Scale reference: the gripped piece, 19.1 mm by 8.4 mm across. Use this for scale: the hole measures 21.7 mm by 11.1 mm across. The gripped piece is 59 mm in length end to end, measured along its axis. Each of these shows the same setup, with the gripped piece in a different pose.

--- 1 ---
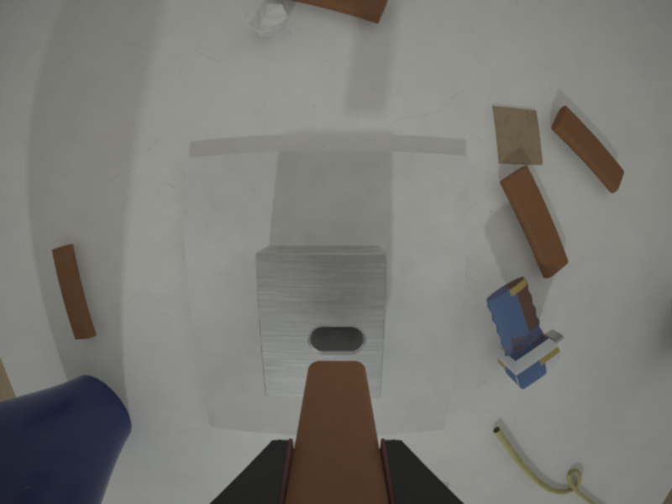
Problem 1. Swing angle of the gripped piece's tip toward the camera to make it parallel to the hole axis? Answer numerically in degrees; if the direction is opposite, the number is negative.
0
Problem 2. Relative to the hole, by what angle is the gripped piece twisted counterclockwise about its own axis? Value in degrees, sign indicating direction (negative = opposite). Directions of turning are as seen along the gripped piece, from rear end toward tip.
0
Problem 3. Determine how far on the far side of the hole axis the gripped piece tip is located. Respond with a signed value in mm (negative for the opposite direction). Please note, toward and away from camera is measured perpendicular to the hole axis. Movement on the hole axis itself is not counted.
0.0
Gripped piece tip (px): x=336, y=371
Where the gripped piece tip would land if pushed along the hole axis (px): x=336, y=340
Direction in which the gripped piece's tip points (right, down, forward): [0.00, -0.14, 0.99]

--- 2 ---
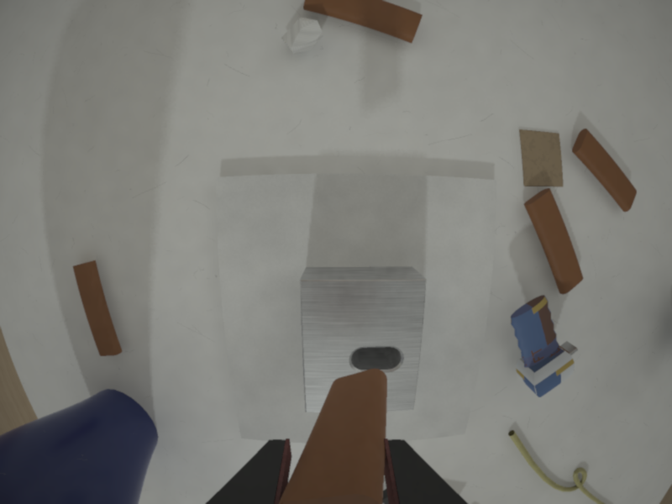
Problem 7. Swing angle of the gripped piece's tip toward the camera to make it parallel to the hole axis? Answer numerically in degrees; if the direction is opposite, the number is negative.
9
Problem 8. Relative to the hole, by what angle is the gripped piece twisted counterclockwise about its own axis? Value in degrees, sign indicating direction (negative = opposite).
20
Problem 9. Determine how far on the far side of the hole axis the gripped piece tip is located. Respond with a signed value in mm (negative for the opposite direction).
-8.8
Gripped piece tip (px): x=359, y=384
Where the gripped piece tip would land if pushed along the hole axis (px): x=354, y=345
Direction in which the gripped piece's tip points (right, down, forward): [0.15, -0.02, 0.99]

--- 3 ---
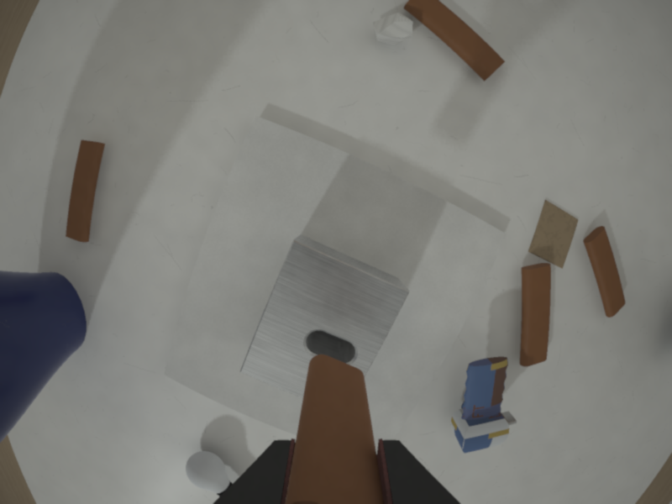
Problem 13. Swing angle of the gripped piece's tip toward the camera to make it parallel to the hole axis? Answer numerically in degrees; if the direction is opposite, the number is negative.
0
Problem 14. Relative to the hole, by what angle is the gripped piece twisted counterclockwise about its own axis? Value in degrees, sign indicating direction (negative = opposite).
-1
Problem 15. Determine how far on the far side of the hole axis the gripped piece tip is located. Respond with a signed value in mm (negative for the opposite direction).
-4.9
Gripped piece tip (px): x=336, y=372
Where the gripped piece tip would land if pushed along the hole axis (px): x=336, y=337
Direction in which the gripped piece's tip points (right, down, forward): [0.00, -0.14, 0.99]

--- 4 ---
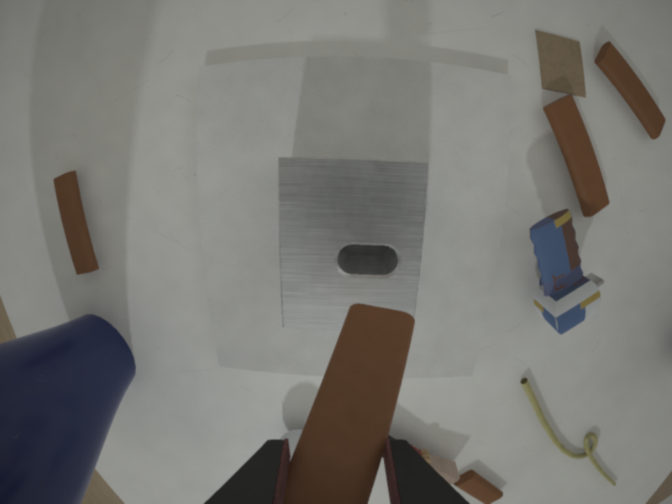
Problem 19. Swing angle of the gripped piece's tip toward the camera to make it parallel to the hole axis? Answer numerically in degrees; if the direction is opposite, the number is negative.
-25
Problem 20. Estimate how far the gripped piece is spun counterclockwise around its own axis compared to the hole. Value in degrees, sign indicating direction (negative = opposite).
1
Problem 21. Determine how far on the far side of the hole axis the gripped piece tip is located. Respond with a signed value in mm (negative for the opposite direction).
7.8
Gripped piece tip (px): x=381, y=316
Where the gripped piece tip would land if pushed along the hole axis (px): x=375, y=280
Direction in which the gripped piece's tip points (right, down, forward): [0.31, -0.68, 0.67]

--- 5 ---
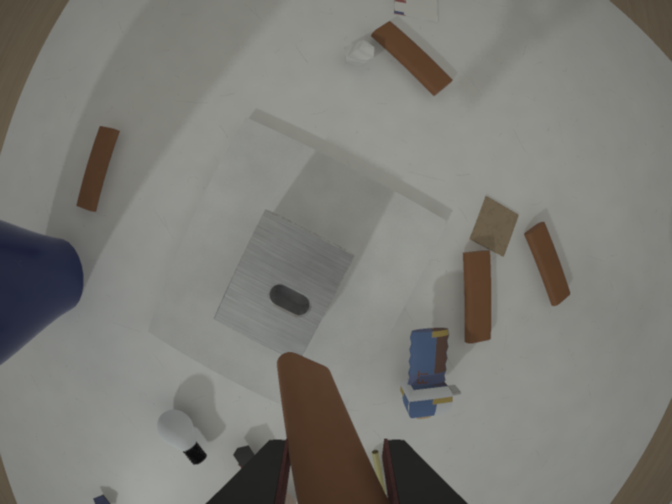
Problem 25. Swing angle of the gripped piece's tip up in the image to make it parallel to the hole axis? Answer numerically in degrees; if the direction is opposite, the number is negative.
-6
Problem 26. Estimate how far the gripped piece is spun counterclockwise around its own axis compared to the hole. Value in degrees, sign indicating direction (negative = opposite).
-3
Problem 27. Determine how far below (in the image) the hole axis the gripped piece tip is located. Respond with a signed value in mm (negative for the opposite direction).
10.1
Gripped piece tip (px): x=304, y=369
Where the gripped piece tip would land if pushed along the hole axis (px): x=311, y=319
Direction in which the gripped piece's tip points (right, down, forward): [-0.22, -0.16, 0.96]

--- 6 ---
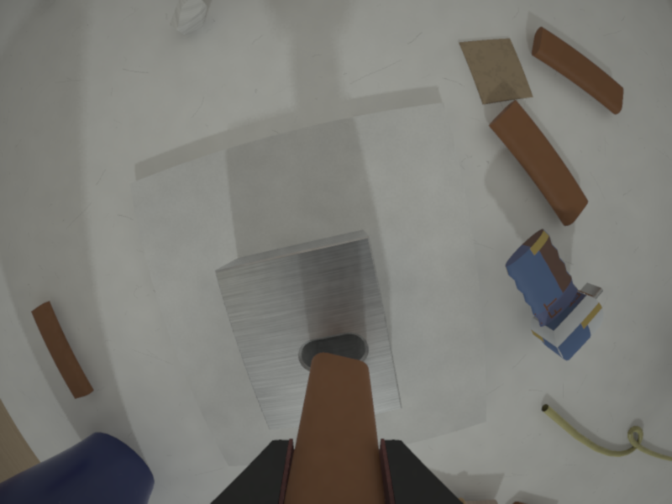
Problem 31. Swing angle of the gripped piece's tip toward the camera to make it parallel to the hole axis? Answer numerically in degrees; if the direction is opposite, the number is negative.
-2
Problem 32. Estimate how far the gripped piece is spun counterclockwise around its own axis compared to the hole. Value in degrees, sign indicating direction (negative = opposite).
-27
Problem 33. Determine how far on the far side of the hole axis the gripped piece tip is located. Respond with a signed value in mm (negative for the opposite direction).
3.5
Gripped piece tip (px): x=340, y=367
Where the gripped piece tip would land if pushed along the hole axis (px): x=340, y=362
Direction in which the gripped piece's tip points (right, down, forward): [0.02, -0.18, 0.98]
